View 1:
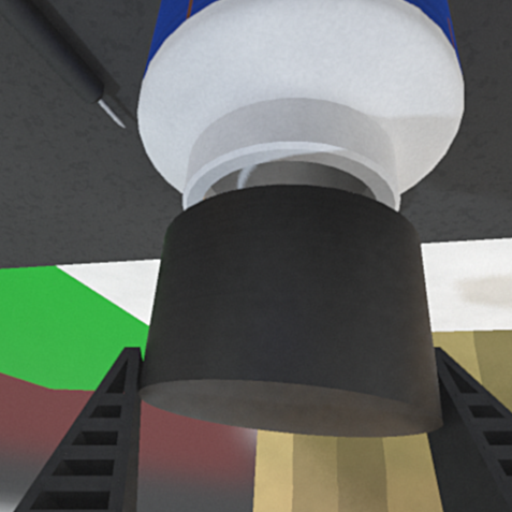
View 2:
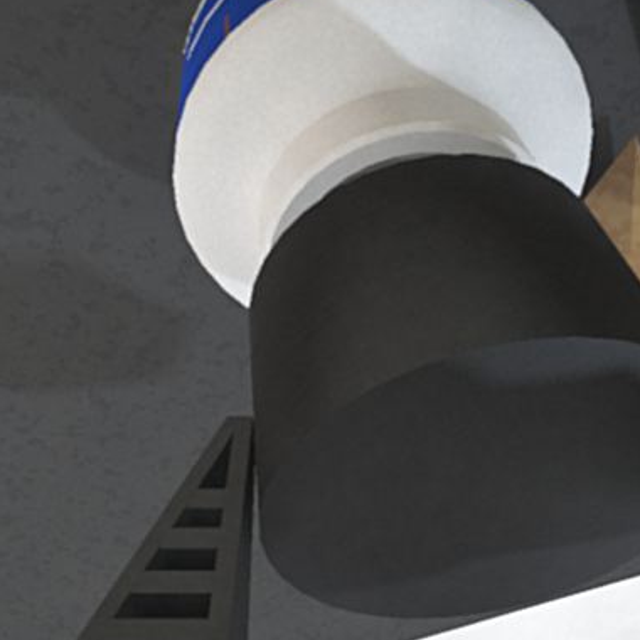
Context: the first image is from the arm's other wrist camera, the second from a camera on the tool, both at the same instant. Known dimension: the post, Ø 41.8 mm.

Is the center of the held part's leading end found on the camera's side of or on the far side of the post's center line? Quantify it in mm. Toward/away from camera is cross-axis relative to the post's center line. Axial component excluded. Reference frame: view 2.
Far side, 0.6 mm
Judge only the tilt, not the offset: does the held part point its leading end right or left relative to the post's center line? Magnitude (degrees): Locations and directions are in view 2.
0 degrees
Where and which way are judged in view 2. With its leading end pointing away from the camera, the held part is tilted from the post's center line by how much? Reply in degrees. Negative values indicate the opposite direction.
0
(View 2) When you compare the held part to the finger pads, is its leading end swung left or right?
Left
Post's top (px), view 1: [285, 216]
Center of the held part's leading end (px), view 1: [284, 256]
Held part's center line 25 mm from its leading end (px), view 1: [280, 390]
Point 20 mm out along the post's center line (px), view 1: [282, 309]
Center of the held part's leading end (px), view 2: [428, 310]
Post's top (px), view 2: [412, 261]
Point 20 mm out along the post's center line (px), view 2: [448, 366]
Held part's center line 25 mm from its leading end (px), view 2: [484, 474]
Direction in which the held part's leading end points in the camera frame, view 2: [-0.12, -0.64, 0.76]
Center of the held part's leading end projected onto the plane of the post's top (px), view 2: [412, 264]
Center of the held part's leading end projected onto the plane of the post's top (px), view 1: [286, 214]
